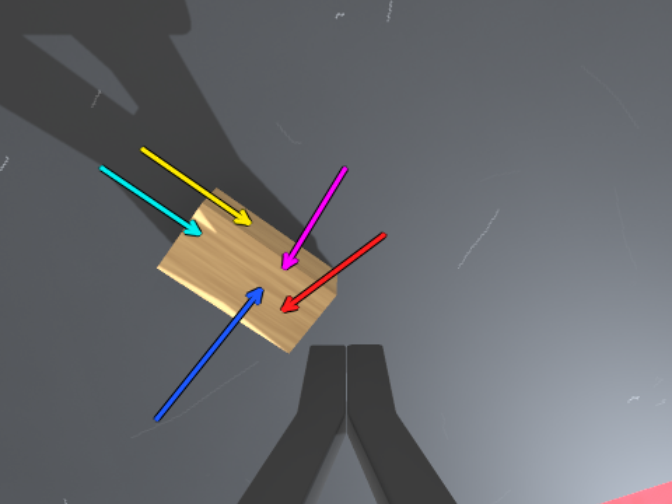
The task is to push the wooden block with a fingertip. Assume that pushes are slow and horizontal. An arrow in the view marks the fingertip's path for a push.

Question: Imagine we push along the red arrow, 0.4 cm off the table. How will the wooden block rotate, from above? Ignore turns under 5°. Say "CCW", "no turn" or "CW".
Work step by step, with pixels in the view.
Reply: The push goes from (383, 235) to (284, 309).
In the view, it goes mostly left.
The center of mass is at (252, 270). Projected to the push's height, it's at (254, 265).
The push's line passes below the center of mass.
Pushing left, below the center of mass, turns it clockwise.
Answer: CW
